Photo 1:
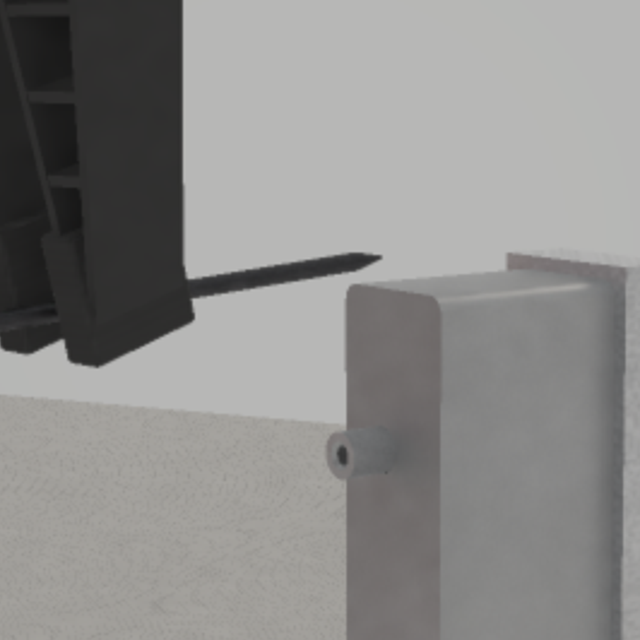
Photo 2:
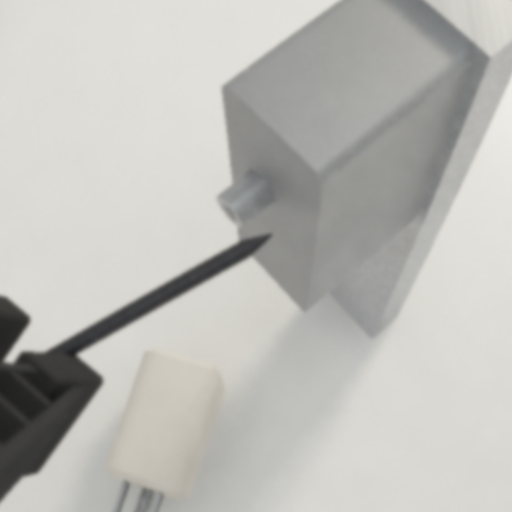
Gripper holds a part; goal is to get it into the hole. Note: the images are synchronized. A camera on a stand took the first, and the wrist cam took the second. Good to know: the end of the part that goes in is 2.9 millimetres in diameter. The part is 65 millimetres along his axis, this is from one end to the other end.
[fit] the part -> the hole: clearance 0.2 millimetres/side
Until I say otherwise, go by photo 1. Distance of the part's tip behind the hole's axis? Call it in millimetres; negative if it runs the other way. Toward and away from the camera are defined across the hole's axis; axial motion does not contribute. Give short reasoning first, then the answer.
Photo 1: tip at (382, 257), hole at (339, 455)
Photo 2: tip at (272, 234), hole at (229, 212)
Let g be the gap along the axis, d the offset away from photo 1's camera, and s the offset downward in photo 1
s ≈ -30.6 mm
In photo 1 it looks -11.0 mm out along the axis: 0.82 g + 0.57 d + 0.03 s = -11.0
In photo 2 it looks 6.6 mm across the axis (down is positive): -0.86 d + 0.52 s = 6.6
Solving: g = 5.9 mm, d = -26.2 mm
=> -26.2
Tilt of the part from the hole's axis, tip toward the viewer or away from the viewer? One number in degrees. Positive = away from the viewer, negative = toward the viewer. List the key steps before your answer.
If it were straight, the part would be seen about 53° from end-on
It's seen about 67° from end-on
Its rear end leans 67 - 53 = 14° away from the viewer, so its tip points toward the viewer
=> -14
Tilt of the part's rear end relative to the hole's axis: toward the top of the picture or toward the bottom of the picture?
Down
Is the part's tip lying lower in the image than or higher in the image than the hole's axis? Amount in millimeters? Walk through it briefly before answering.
Tip at (382, 257), hole at (339, 455)
Gap along the axis ≈ 6.2 mm
Pushed straight in, it lands at (414, 254)
Its miss has a component of 191.3 px toward the top of the picture
Scale that way ≈ 6.26 px/mm
Offset = 191.3 / 6.26 = 30.6 mm
=> 30.6 mm higher
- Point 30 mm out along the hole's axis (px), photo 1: (184, 479)
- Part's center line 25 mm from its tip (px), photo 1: (229, 282)
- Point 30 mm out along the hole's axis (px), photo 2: (110, 309)
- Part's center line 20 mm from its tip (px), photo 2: (155, 299)
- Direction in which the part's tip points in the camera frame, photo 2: [0.87, -0.48, -0.12]
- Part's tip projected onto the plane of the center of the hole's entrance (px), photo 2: (302, 209)
